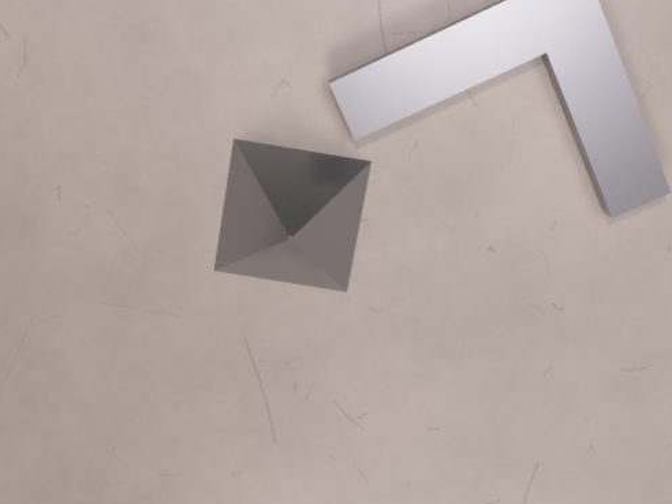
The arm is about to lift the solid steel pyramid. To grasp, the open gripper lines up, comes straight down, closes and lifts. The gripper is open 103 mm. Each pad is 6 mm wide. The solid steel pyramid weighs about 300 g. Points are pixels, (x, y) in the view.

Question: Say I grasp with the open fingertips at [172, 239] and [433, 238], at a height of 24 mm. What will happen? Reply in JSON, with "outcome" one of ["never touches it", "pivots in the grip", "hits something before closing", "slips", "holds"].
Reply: {"outcome": "slips"}
